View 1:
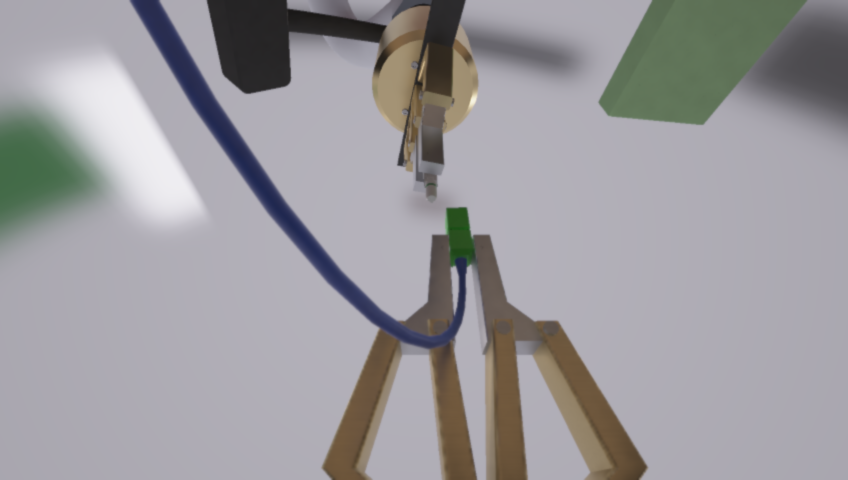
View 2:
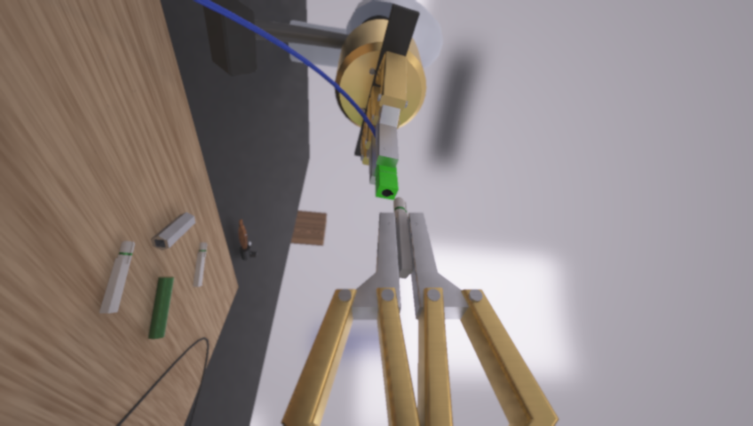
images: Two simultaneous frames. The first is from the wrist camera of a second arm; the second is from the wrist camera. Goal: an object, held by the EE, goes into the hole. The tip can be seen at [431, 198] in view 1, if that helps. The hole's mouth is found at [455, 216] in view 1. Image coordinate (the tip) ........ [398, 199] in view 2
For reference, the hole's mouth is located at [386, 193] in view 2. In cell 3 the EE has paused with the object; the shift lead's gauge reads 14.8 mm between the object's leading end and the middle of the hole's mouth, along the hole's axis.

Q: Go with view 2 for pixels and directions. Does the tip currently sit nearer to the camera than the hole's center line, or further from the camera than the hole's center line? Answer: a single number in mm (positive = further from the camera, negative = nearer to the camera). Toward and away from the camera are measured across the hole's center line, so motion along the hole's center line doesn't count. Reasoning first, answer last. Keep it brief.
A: View 2: tip at [398, 199], hole at [386, 193]
View 1: tip at [431, 198], hole at [455, 216]
Let g be the gap along the axis, d the offset away from view 2's camera, and s the offset to the right in view 2
s ≈ 6.1 mm
In view 2 it looks 3.9 mm out along the axis: 0.71 g + 0.71 d - 0.02 s = 3.9
In view 1 it looks 10.1 mm out along the axis: 0.72 g - 0.34 d - 0.61 s = 10.1
Solving: g = 14.9 mm, d = -9.2 mm
So: -9.2
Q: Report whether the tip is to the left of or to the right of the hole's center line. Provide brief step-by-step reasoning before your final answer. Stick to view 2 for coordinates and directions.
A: Tip at [398, 199], hole at [386, 193]
Gap along the axis ≈ 14.8 mm
Pushed straight in, it lands at [396, 180]
Its miss has a component of 10.8 px to the right
Scale that way ≈ 1.78 px/mm
Offset = 10.8 / 1.78 = 6.1 mm
So: Right
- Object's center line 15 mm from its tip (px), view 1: [430, 179]
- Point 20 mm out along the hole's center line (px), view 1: [452, 187]
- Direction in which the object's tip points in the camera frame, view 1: [0.02, 0.77, -0.64]
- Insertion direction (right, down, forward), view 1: [0.01, 0.76, -0.64]
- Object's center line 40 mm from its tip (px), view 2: [403, 268]
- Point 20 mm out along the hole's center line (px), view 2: [388, 219]
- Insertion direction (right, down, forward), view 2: [-0.01, -0.75, 0.66]
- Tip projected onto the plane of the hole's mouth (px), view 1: [432, 220]
